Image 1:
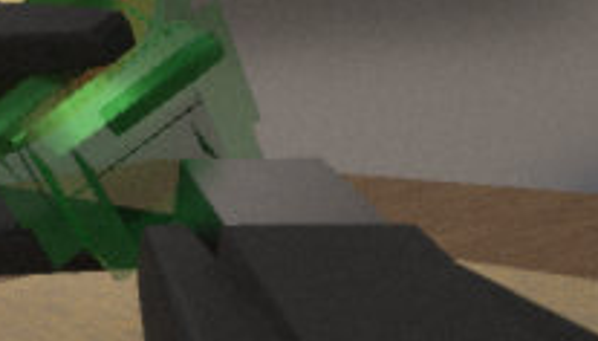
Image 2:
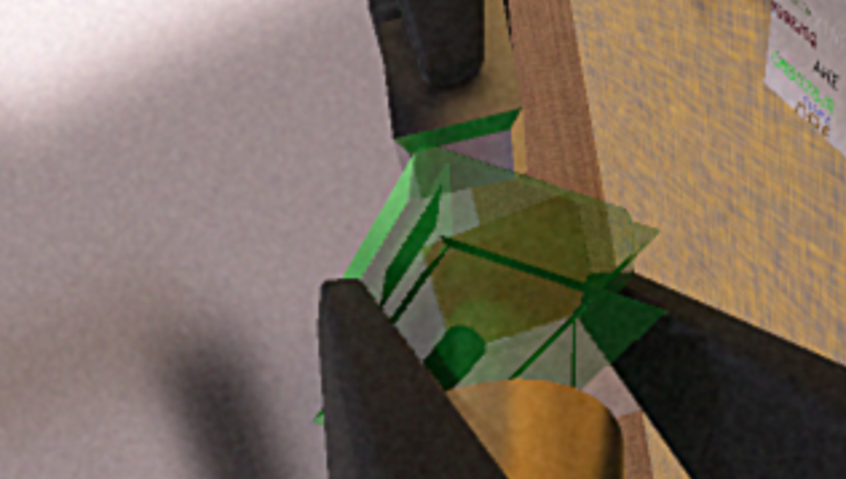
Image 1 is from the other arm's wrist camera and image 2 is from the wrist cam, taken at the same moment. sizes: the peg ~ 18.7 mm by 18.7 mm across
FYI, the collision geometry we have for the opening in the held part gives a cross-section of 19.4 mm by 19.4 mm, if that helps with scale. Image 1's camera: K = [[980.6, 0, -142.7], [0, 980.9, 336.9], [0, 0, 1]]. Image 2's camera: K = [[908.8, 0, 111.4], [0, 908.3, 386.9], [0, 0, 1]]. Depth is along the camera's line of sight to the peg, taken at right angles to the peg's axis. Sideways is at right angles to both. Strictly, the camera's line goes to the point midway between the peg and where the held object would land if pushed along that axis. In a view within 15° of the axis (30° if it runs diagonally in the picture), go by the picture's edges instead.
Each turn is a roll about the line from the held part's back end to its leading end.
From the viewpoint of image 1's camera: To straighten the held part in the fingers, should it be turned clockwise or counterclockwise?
Clockwise

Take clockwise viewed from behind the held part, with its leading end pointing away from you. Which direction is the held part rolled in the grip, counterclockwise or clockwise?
Clockwise
